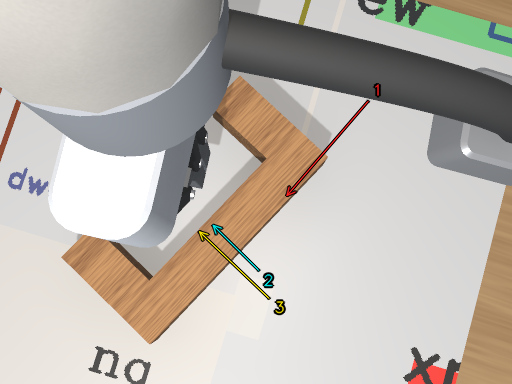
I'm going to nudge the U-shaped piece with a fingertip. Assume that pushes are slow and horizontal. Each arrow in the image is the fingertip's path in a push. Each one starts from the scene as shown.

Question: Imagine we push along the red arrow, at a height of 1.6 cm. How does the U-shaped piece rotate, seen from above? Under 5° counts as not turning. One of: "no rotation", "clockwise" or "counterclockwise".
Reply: clockwise

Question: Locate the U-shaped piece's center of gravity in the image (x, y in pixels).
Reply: [209, 219]

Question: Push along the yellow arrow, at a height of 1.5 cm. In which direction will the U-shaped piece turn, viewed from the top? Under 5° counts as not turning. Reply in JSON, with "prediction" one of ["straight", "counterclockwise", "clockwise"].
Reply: {"prediction": "clockwise"}
